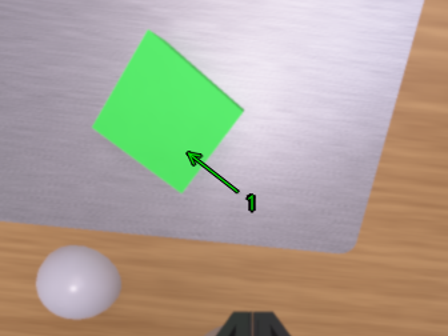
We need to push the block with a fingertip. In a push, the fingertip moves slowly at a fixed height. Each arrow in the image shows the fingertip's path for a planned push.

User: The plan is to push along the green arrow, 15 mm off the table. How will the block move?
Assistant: It slides, and turns clockwise by about 20° (seen from above).
